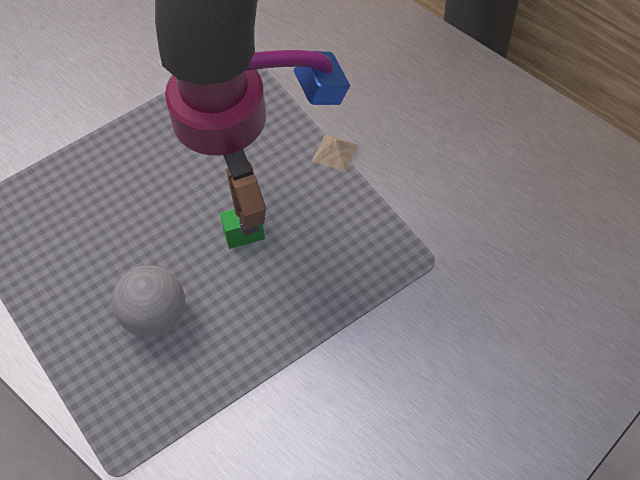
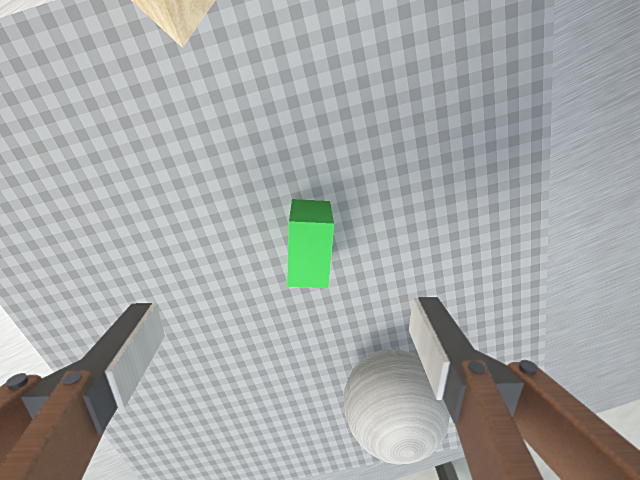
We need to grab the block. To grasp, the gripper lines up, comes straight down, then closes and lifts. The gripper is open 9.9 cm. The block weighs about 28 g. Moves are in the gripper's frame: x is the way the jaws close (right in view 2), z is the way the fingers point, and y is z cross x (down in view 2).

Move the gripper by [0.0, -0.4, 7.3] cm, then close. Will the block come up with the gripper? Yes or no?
Yes

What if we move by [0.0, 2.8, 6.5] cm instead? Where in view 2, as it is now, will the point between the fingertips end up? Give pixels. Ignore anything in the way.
[295, 287]

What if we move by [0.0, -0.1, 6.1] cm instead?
[293, 247]

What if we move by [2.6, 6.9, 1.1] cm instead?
[345, 410]

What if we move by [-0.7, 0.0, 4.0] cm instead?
[278, 267]

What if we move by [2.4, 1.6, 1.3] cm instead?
[342, 326]

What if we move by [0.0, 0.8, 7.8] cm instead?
[294, 248]

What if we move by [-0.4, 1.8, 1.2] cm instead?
[281, 334]

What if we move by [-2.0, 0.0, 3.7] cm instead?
[251, 270]
